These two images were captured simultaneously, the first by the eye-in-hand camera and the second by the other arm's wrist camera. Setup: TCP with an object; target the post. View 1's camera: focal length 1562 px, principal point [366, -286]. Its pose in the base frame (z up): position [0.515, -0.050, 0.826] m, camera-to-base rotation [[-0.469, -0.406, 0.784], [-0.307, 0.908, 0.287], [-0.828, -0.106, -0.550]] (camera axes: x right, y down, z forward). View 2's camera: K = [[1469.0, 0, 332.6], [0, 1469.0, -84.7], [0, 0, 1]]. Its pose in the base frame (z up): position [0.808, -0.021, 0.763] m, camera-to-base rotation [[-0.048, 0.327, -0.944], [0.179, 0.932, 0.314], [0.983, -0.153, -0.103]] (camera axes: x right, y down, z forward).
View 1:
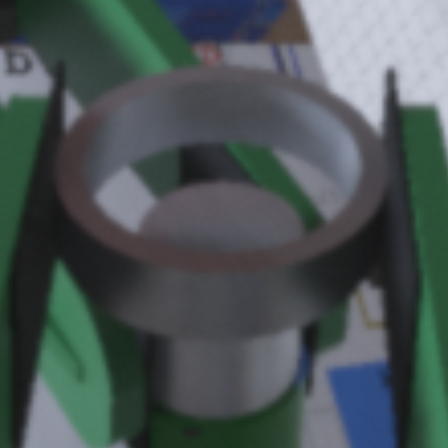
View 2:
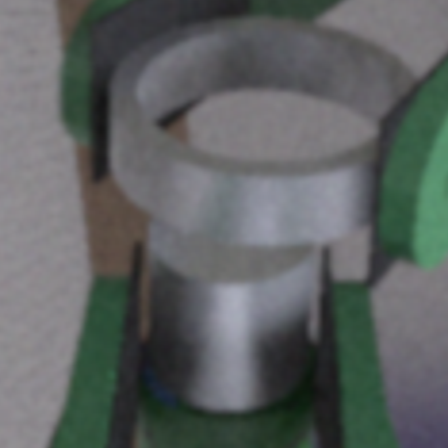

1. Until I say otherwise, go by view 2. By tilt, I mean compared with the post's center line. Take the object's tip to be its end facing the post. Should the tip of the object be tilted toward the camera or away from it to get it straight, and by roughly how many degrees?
Away from the camera, 2°
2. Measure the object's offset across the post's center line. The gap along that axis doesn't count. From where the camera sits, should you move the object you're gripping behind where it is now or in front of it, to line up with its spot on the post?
In front
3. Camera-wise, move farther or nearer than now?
Nearer
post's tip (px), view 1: [221, 233]
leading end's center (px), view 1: [220, 224]
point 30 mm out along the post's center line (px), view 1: [226, 22]
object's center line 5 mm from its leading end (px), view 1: [222, 189]
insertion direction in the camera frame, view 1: [-0.05, 0.94, 0.33]
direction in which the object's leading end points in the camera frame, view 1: [-0.07, 0.93, 0.36]
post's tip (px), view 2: [233, 230]
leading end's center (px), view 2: [265, 154]
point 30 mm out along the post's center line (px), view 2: [240, 17]
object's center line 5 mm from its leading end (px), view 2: [267, 120]
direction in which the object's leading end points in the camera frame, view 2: [-0.06, 0.92, 0.39]
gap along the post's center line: 7 mm
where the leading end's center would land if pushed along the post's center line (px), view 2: [263, 200]
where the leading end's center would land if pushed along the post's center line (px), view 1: [219, 272]
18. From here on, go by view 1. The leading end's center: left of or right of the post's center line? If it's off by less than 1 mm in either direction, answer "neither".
neither
